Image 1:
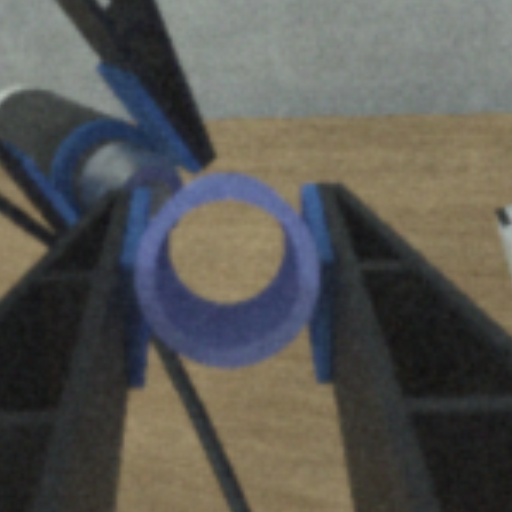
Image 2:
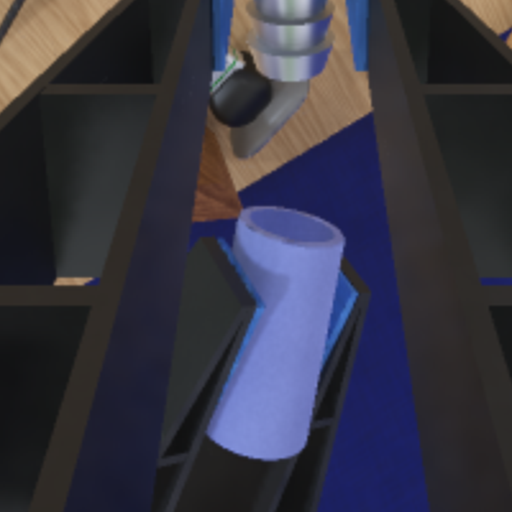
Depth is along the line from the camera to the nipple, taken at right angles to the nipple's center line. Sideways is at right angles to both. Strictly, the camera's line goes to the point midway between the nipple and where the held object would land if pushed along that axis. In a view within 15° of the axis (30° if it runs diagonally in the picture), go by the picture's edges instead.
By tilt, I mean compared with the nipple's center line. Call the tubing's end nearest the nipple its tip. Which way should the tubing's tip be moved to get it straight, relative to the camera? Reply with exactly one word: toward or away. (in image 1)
toward
